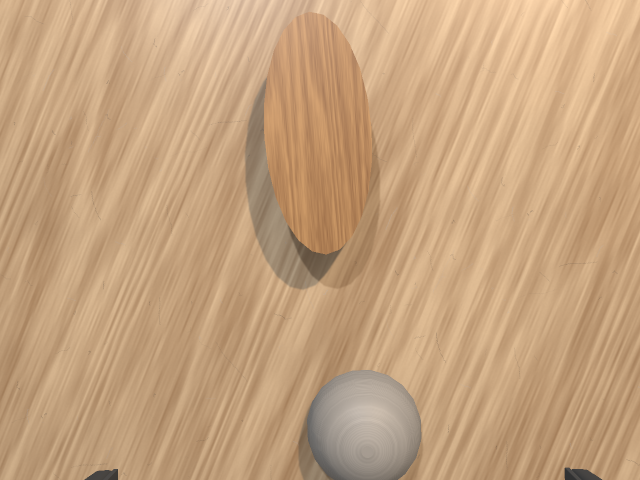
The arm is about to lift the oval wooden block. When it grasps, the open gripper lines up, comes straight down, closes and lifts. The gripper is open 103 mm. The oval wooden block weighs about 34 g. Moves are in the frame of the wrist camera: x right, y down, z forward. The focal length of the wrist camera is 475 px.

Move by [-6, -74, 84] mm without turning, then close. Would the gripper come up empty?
No.
